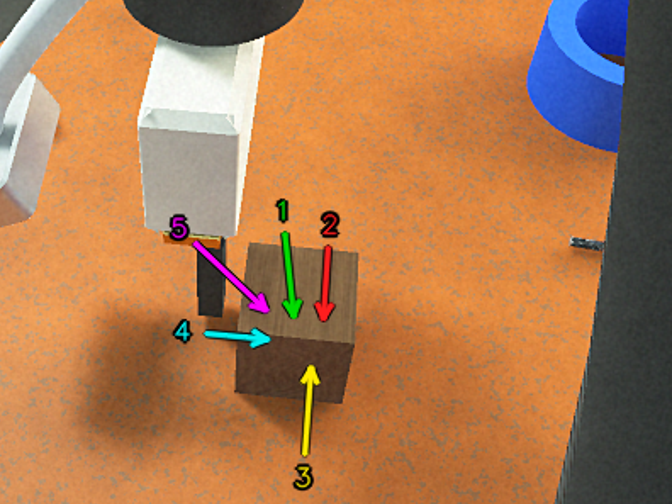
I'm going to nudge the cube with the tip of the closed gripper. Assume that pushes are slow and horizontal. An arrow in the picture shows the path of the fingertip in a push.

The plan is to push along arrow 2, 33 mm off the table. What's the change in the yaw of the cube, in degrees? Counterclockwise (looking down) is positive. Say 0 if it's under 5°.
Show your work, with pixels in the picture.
The push goes from [328, 248] to [323, 318].
In the picture, it goes mostly down.
The center of mass is at [295, 323]. Projected to the push's height, it's at [296, 315].
The push's line passes right of the center of mass.
Pushing down, right of the center of mass, turns it clockwise.
Answer: -21
